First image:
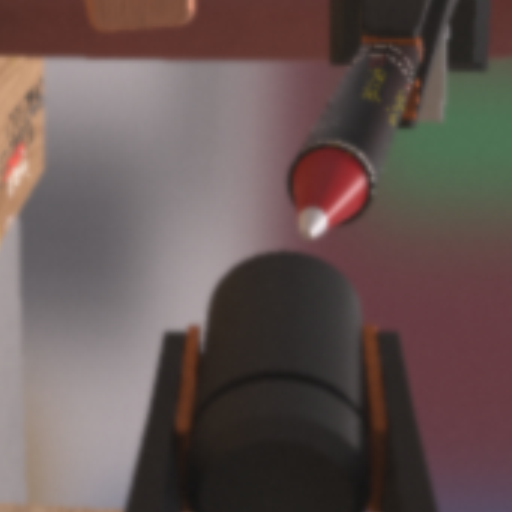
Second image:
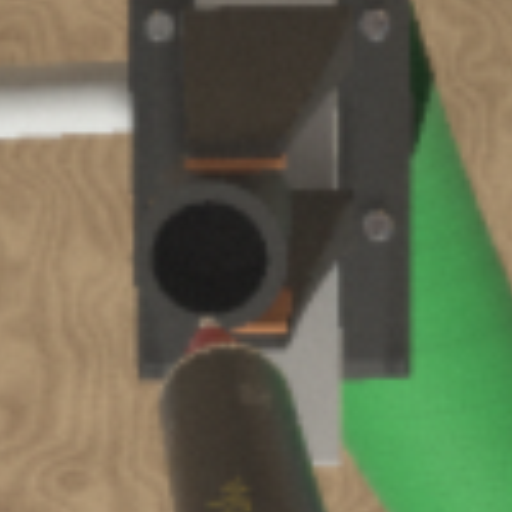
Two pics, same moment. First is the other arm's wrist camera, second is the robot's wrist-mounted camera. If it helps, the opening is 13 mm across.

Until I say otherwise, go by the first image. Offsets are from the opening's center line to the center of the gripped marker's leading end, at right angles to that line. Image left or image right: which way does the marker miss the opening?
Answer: Image right

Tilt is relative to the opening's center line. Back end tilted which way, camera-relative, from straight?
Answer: Away from the camera.

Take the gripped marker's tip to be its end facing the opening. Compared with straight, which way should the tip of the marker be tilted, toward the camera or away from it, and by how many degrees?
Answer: Away from the camera, 8°

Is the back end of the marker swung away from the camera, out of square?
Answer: Yes

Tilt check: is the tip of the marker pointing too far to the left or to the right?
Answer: left

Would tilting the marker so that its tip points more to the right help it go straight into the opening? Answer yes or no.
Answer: yes

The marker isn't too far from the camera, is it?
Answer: Yes, it is.

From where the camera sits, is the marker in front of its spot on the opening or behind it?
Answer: behind
